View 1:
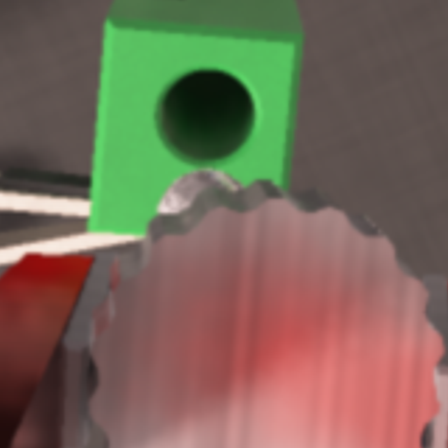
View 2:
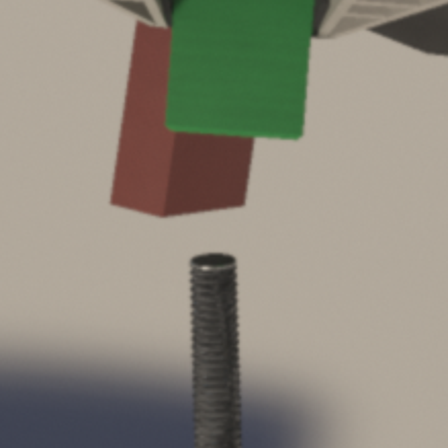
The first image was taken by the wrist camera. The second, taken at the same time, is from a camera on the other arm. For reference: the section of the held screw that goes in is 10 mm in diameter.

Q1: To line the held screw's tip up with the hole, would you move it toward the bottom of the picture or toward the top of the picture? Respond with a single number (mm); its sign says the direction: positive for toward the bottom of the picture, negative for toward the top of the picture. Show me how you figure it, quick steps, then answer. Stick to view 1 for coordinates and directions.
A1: Tip at (205, 215), hole at (208, 116)
Gap along the axis ≈ 25.8 mm
Pushed straight in, it lands at (208, 154)
Its miss has a component of 38.4 px toward the bottom of the picture
Scale that way ≈ 8.41 px/mm
Offset = 38.4 / 8.41 = 4.6 mm
Final answer: -4.6
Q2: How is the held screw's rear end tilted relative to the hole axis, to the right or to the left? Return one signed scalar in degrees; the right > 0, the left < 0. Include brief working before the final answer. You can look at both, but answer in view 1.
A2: Tip at (205, 215)
50 mm back along its center line: (255, 340)
If it were straight, that would be at (196, 406)
The difference has a component of 59.5 px to the right
At about 13.86 px/mm, that's 59.5 / 13.86 = 4.3 mm
Its rear end leans asin(4.3 / 50) = 5° that way, so its tip points to the left
Final answer: 5
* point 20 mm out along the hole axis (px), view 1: (206, 157)
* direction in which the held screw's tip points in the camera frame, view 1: [-0.18, -0.02, 0.98]
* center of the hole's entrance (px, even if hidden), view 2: (245, 133)
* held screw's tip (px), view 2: (213, 259)
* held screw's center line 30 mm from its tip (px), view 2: (217, 402)
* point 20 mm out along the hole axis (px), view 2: (237, 232)
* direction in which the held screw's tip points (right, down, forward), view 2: [-0.03, -1.00, -0.09]
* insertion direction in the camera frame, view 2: [0.08, -1.00, -0.02]
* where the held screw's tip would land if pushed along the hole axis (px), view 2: (222, 131)
